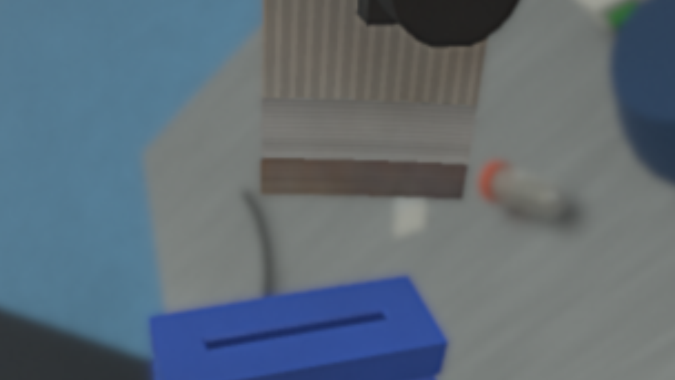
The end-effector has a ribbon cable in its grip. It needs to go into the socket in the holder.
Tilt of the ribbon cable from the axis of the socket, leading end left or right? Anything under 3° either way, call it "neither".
neither
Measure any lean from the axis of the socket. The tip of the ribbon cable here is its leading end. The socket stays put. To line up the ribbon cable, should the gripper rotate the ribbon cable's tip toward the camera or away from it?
Rotate the tip 3° away from the camera.
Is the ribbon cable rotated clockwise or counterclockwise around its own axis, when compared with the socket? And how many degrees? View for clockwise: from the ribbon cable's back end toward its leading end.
clockwise, 15°
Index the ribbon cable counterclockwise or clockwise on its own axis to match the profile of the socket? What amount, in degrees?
counterclockwise, 15°
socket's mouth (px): [298, 328]
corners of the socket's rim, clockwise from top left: [205, 339], [383, 309], [387, 317], [207, 348]
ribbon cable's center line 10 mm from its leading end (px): [371, 99]
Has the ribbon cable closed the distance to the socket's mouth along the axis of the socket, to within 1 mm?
no
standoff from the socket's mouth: 17.2 mm
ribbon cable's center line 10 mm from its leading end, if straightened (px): [373, 102]
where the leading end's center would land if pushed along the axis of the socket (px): [346, 329]
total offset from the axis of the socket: 5.1 mm
